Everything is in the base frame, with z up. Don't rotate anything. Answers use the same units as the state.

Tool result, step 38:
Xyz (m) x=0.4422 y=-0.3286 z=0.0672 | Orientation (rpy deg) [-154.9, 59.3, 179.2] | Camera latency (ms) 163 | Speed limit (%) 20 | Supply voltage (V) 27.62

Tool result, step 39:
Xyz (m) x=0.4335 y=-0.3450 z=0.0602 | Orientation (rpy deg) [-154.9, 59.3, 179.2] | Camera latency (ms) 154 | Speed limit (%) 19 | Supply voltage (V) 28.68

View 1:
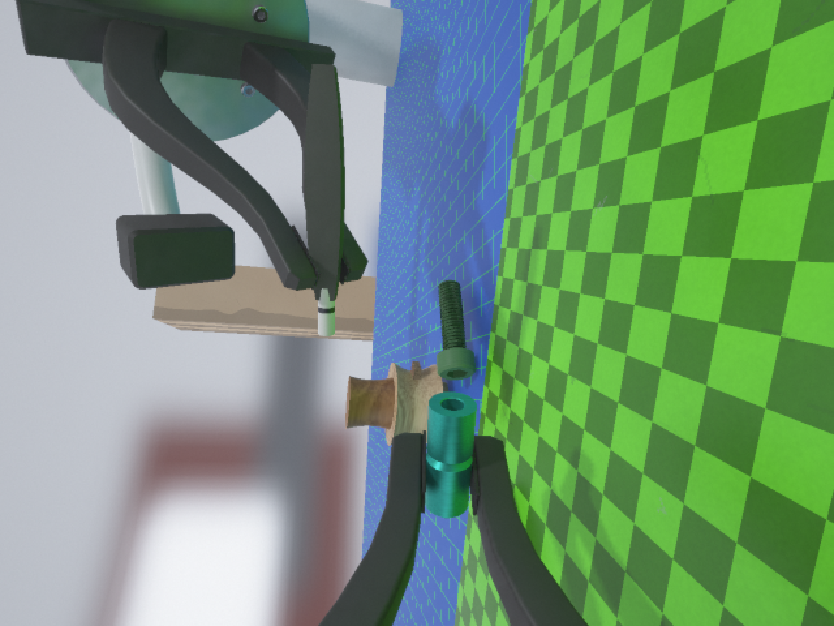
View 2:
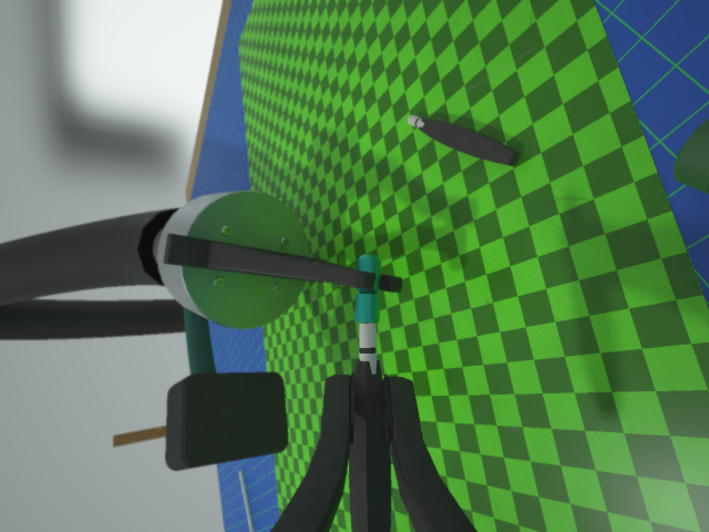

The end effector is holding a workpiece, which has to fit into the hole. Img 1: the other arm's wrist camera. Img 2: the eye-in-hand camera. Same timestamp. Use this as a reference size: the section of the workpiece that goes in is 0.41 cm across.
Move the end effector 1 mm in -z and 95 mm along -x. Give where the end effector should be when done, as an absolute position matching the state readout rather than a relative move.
x=0.3385 y=-0.3450 z=0.0592
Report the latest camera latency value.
154 ms
